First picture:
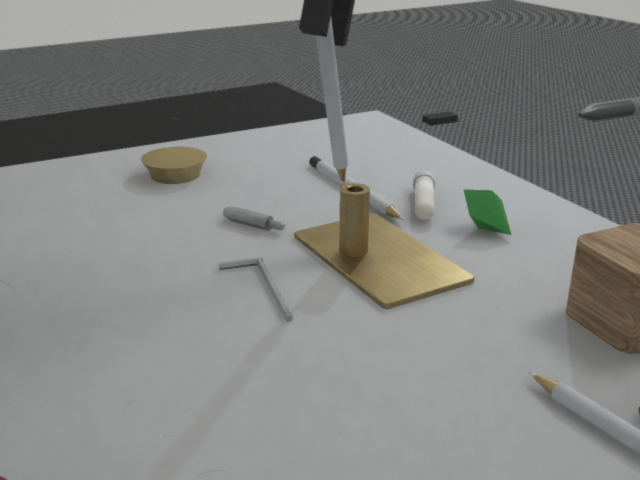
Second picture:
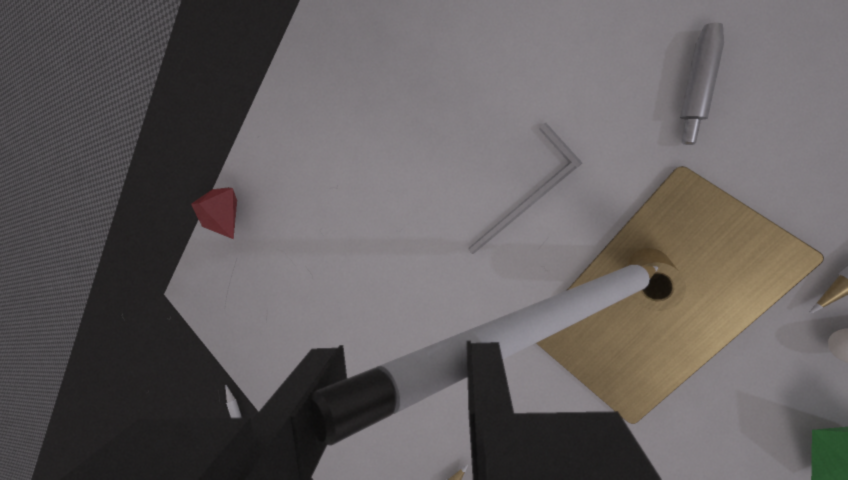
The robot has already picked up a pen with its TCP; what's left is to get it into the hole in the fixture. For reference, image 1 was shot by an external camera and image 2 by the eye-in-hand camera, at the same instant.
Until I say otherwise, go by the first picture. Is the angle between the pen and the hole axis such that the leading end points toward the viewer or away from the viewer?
Away
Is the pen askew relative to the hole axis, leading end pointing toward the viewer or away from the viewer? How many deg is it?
Away, 25°
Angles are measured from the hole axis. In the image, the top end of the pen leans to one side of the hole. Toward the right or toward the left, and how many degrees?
Toward the left, 6°
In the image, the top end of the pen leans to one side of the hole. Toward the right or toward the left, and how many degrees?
Toward the left, 6°
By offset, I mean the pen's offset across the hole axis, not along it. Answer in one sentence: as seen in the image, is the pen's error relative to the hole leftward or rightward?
Its error is leftward.
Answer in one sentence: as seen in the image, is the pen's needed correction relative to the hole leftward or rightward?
Its needed correction is rightward.
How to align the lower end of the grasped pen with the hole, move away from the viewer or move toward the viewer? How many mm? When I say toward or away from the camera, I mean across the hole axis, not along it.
Toward, 2.2 mm
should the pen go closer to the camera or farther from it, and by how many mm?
closer to the camera, 2.2 mm
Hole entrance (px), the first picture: [355, 188]
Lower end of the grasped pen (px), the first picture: [343, 184]
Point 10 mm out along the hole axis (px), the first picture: [355, 173]
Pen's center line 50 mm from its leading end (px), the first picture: [335, 122]
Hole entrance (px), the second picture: [657, 286]
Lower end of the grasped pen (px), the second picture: [656, 267]
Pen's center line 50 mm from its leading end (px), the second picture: [585, 299]
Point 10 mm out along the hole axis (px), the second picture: [659, 292]
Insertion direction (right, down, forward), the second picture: [0.42, -0.11, 0.90]
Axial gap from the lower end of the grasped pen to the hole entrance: 1.5 mm
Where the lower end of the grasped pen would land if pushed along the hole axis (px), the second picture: [656, 267]
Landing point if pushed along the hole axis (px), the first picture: [343, 187]
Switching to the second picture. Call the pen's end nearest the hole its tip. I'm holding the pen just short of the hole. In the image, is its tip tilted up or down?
Up
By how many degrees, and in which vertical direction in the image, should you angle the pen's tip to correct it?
4° down
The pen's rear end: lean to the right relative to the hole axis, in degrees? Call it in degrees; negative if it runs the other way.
-25
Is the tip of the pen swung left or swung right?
It's swung right.
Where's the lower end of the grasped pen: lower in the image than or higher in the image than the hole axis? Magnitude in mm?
Higher, 7.3 mm
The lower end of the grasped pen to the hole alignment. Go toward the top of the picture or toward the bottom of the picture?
Down
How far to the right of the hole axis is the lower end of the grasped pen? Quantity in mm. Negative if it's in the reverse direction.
-0.6
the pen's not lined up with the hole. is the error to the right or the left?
to the left
